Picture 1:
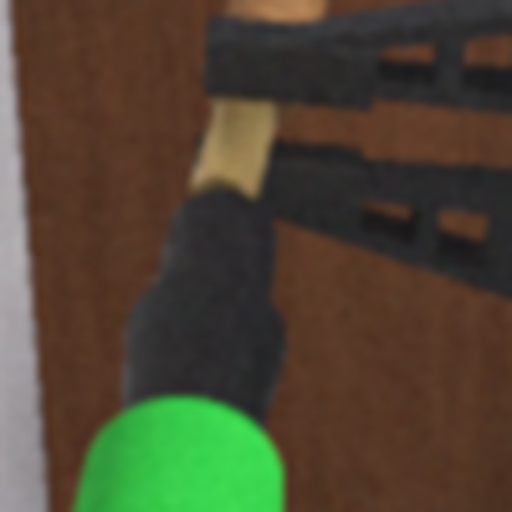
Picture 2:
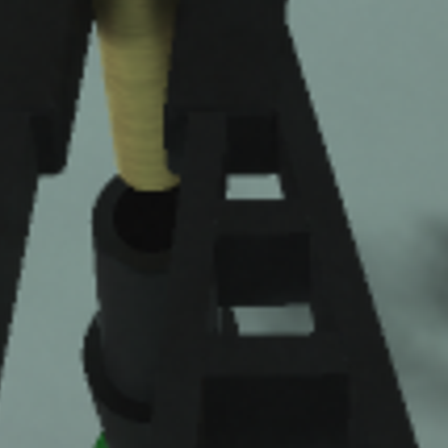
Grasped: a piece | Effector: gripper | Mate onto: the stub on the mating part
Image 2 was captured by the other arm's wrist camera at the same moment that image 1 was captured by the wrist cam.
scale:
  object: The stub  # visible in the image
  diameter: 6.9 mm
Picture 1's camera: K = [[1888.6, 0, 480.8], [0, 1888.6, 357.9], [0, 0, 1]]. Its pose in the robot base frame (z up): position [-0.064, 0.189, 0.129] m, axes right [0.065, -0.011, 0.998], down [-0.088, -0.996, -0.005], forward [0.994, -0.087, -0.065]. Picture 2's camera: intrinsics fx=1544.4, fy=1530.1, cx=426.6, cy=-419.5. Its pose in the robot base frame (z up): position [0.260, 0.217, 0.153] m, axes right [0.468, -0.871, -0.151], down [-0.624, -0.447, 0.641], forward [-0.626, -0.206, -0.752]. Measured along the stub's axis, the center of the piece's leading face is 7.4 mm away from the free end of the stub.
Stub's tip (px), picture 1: [219, 206]
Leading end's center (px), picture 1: [223, 236]
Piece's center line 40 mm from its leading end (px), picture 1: [190, 443]
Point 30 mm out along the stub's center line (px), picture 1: [178, 350]
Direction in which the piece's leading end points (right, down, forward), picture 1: [-0.05, -0.49, 0.87]
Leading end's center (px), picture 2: [156, 213]
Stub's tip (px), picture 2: [156, 154]
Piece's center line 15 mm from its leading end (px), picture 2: [160, 304]
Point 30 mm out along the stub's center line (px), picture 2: [176, 321]
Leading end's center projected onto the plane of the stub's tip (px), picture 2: [150, 168]
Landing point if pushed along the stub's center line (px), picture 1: [232, 205]
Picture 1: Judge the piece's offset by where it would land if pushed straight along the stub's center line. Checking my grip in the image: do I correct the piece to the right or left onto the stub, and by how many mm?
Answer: Left, 1 mm
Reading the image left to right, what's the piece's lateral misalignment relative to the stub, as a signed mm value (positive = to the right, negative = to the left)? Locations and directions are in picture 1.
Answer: +1 mm
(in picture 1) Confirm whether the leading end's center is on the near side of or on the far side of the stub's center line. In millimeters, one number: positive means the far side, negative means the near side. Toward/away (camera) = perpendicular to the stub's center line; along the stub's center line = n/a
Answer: -1
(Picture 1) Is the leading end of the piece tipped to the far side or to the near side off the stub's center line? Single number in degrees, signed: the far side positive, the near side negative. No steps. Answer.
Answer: 2
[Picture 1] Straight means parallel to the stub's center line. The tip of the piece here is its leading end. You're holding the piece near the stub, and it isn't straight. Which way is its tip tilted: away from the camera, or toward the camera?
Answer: away
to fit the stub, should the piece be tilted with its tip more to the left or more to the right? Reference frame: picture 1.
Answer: right
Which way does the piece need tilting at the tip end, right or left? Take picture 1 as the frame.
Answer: Right
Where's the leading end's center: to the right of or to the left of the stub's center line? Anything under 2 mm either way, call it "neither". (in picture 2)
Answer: neither
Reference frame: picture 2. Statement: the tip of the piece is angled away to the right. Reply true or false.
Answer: true
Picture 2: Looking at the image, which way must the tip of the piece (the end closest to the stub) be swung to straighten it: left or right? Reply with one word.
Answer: left
